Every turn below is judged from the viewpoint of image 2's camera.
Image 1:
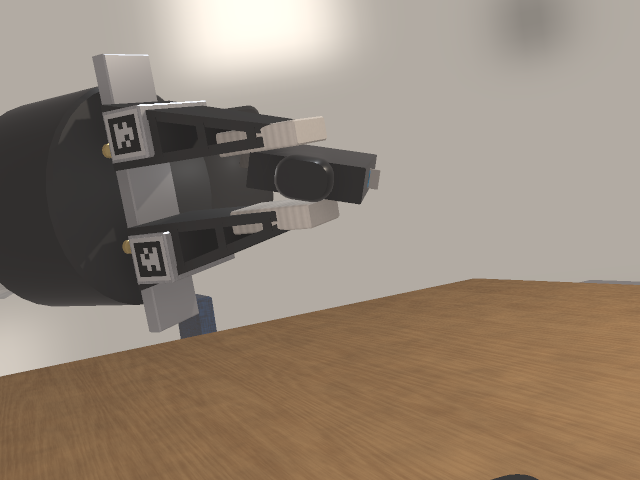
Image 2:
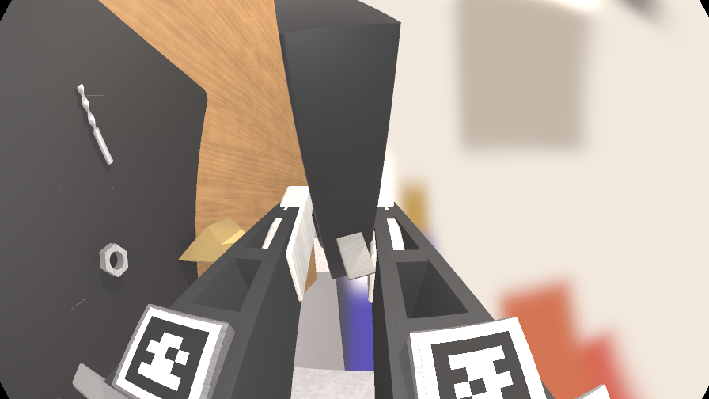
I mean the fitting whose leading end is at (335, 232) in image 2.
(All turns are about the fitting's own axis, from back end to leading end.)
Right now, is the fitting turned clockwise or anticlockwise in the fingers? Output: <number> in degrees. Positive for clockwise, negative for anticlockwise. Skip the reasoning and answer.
-16.9
